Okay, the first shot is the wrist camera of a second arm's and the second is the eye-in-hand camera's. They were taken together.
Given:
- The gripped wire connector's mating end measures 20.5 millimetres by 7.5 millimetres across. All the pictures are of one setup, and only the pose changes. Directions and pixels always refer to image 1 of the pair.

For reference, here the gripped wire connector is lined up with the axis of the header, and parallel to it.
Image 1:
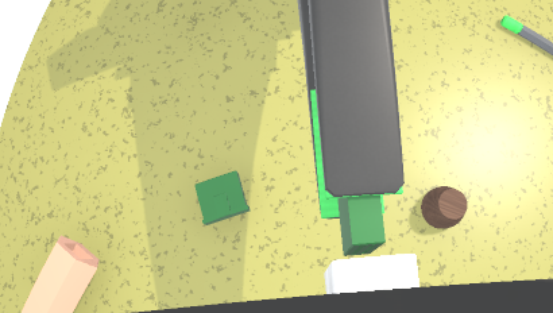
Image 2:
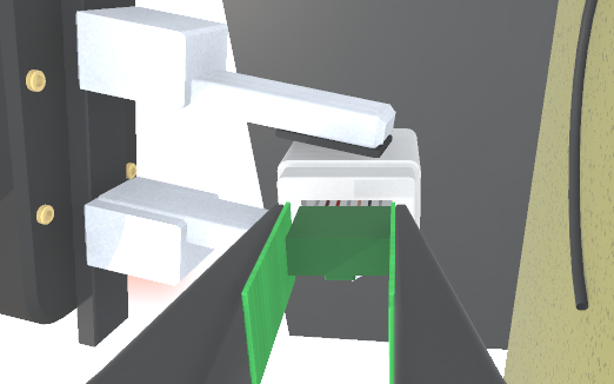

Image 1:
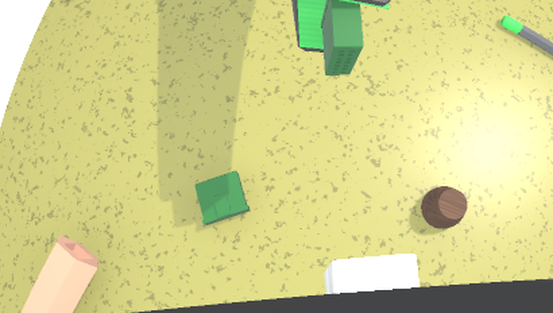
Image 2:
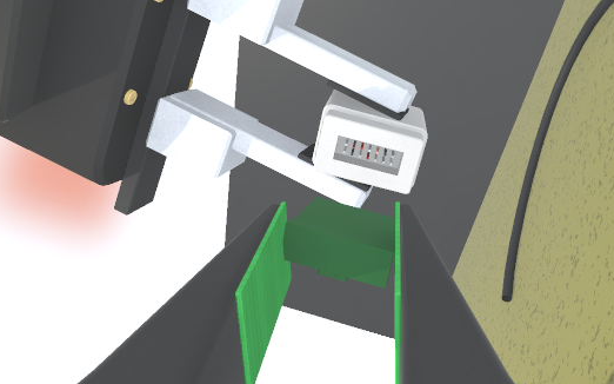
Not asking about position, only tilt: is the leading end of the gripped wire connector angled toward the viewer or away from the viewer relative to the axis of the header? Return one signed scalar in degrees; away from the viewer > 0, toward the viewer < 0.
+9
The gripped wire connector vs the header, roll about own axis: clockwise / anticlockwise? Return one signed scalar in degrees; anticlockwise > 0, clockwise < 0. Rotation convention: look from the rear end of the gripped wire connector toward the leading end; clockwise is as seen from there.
+2
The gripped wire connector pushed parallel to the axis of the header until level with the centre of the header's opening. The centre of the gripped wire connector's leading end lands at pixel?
[364, 263]

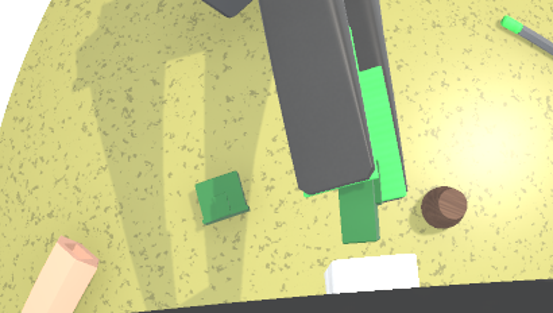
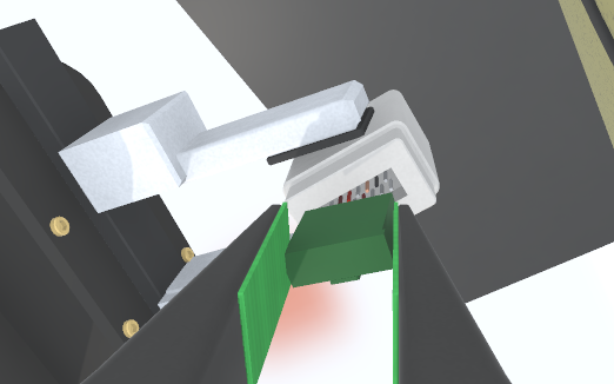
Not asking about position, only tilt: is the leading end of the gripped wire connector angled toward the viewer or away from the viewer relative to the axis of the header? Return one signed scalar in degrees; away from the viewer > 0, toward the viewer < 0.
+9
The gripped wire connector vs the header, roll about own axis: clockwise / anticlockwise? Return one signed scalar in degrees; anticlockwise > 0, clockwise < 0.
-14
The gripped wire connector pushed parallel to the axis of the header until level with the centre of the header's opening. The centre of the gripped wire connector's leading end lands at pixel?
[365, 262]
